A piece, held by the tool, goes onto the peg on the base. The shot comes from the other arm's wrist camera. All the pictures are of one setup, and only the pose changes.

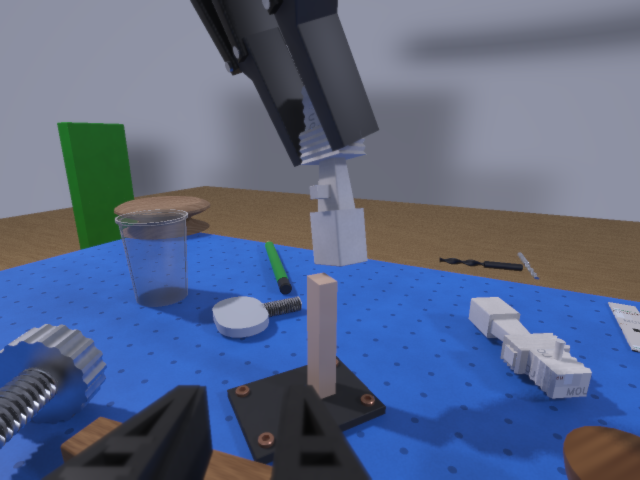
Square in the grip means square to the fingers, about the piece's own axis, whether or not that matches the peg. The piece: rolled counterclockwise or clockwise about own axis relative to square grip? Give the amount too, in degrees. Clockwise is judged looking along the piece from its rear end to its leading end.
Counterclockwise, 9°

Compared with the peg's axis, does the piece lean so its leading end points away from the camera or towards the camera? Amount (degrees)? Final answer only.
Towards, 12°
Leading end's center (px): [340, 262]
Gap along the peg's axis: 5.2 mm

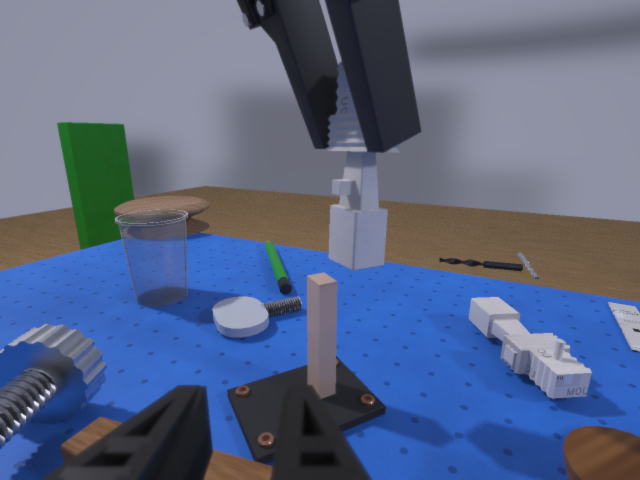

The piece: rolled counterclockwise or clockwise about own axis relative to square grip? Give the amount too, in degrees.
0°

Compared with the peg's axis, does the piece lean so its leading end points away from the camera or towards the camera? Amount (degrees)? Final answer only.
Towards, 2°
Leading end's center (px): [355, 261]
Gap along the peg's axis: 8.0 mm

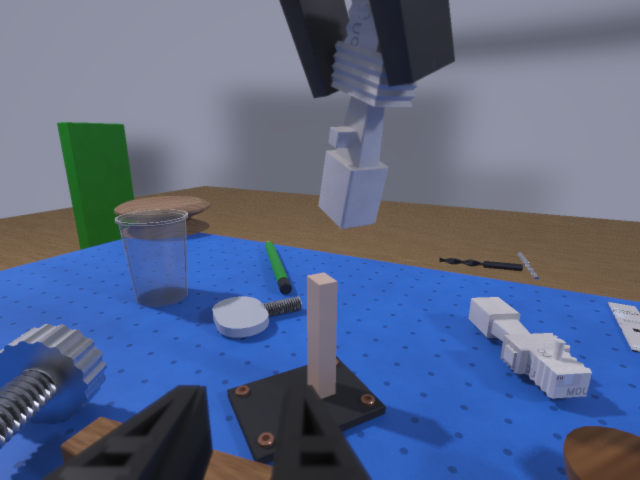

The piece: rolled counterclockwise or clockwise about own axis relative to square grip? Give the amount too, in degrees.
Clockwise, 5°

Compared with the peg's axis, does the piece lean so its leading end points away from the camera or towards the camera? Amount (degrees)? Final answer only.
Away, 17°
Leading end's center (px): [346, 214]
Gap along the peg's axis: 27.7 mm

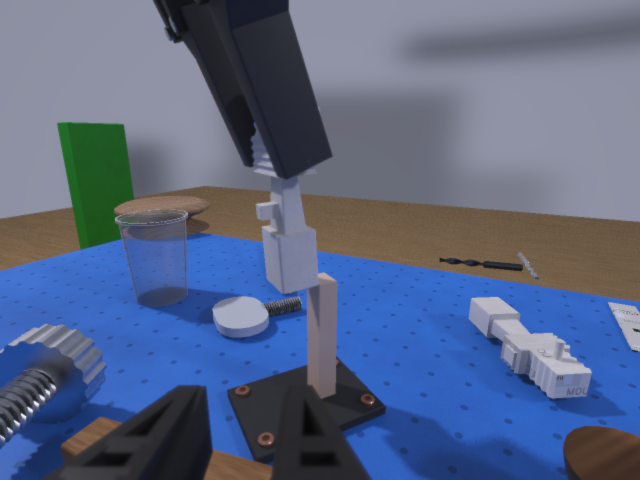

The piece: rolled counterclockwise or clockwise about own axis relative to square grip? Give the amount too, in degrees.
0°

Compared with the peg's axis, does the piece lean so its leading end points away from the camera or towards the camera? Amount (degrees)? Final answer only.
Away, 1°
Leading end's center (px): [292, 282]
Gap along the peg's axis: 0.9 mm

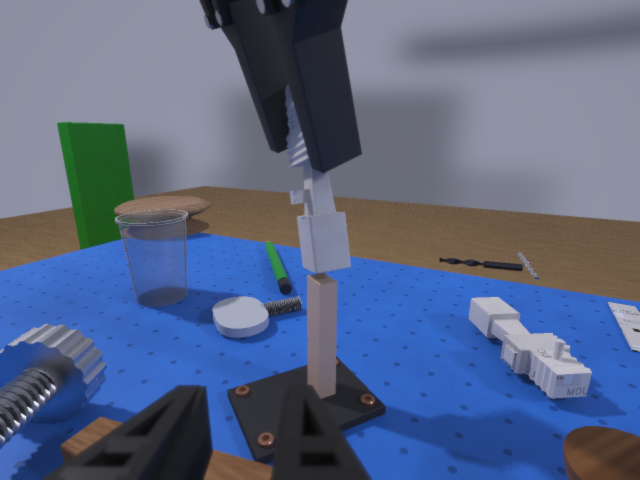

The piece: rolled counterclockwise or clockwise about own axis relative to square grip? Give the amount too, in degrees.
Clockwise, 11°

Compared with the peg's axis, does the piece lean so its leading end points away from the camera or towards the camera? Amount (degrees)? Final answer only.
Towards, 10°
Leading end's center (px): [326, 267]
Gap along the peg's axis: 4.4 mm

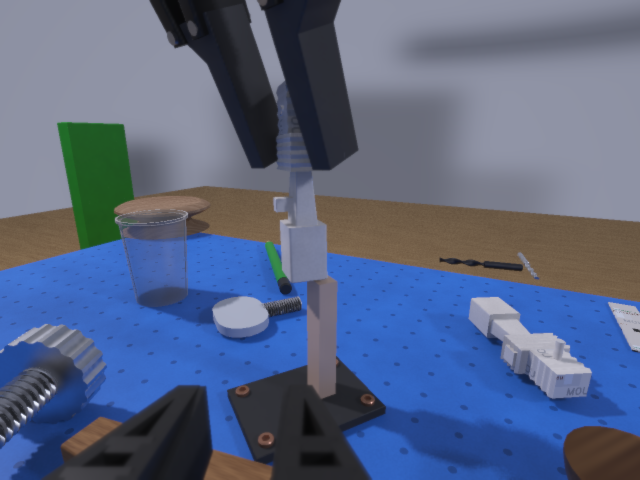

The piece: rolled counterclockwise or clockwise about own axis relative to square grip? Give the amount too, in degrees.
Clockwise, 30°

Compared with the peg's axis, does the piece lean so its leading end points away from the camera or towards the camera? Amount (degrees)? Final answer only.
Towards, 2°
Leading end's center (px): [303, 274]
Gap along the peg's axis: 1.0 mm

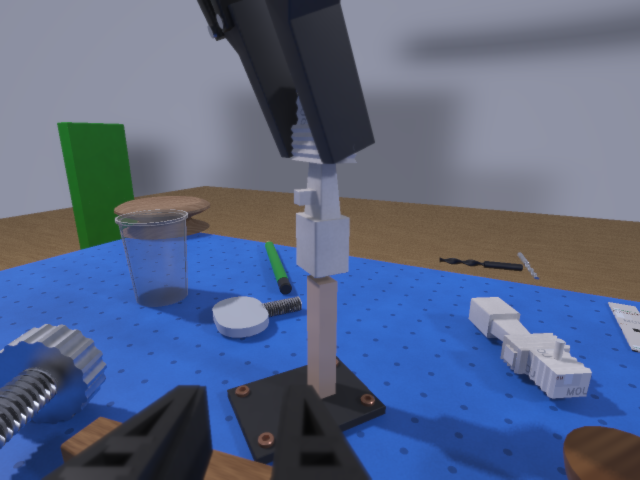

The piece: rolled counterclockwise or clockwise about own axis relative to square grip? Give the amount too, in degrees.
0°

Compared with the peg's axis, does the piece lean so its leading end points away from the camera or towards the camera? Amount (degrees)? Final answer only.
0°
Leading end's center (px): [321, 268]
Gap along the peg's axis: 4.4 mm

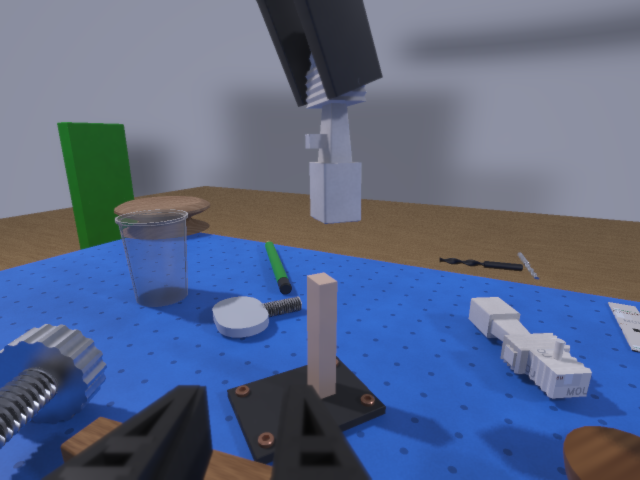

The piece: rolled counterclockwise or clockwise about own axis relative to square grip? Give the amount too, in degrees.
0°

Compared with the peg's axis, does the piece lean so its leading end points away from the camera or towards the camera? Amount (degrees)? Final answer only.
Towards, 2°
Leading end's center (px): [334, 218]
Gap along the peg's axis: 24.4 mm
